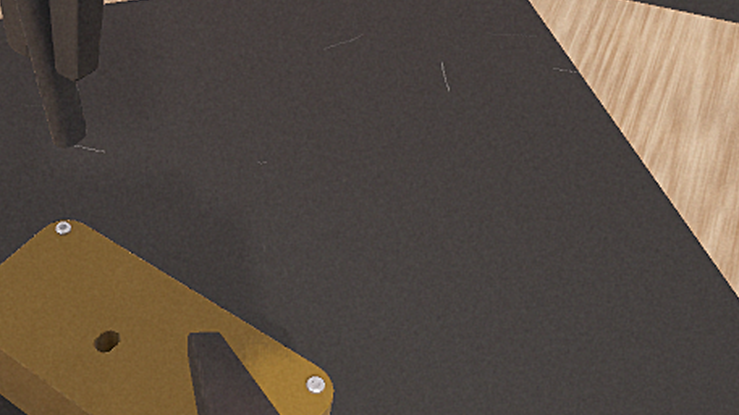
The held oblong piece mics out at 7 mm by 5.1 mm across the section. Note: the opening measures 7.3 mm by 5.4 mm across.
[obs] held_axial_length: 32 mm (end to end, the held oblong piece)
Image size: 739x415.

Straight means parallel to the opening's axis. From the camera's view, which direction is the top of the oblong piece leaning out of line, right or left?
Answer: Left
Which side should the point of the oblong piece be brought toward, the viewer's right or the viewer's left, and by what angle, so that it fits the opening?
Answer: The viewer's left, 3°
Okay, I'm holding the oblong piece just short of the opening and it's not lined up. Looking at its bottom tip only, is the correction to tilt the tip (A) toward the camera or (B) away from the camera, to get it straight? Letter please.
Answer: B
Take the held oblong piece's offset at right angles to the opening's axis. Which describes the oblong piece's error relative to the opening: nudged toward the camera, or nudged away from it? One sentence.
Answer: It's nudged toward the camera.
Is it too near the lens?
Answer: Yes
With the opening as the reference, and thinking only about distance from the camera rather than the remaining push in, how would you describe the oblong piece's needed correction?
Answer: Further from the camera
